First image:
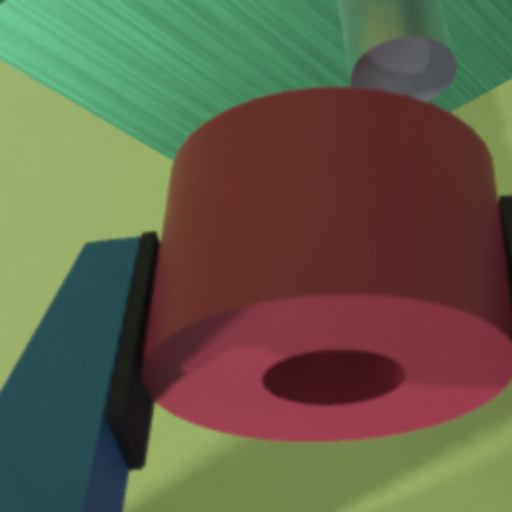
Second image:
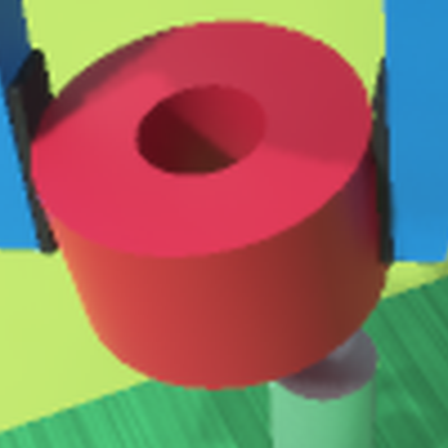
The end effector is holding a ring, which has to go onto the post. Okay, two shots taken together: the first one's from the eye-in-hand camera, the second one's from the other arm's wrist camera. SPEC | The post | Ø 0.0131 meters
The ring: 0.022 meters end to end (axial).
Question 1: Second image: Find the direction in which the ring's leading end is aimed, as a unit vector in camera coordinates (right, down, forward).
[0.09, 0.67, 0.74]
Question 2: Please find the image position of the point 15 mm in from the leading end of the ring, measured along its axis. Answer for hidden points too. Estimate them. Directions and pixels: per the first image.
(334, 312)
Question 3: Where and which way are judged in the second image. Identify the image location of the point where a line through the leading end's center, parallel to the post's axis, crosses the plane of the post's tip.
(242, 347)
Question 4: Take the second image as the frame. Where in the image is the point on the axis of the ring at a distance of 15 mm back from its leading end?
(212, 174)
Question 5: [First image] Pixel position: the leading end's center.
(335, 183)
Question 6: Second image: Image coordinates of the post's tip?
(323, 357)
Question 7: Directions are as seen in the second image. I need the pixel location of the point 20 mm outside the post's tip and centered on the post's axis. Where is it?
(323, 243)
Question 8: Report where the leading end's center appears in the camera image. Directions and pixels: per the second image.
(236, 266)
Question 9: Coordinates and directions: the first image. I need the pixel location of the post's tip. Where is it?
(404, 74)
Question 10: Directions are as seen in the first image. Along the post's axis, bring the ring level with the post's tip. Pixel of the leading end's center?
(322, 83)
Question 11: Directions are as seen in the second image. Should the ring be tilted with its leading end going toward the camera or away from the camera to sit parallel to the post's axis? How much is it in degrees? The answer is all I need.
1° toward
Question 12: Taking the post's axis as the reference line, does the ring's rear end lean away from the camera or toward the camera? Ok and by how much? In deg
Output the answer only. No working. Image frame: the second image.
1° toward
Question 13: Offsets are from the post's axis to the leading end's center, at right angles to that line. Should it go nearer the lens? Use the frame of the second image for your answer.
Yes
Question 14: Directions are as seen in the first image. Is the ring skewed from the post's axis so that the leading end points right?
Yes
